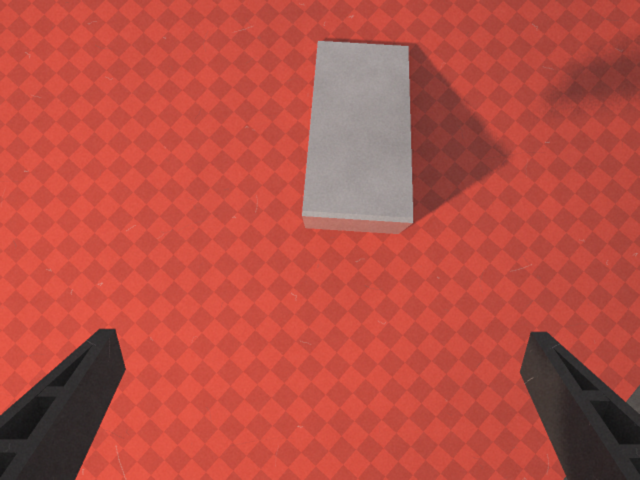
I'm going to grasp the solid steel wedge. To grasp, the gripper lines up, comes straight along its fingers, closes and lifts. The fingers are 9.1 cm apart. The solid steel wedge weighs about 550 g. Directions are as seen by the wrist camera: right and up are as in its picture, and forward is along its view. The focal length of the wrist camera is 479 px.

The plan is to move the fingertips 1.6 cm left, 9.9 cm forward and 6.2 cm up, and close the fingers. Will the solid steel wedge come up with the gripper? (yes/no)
no
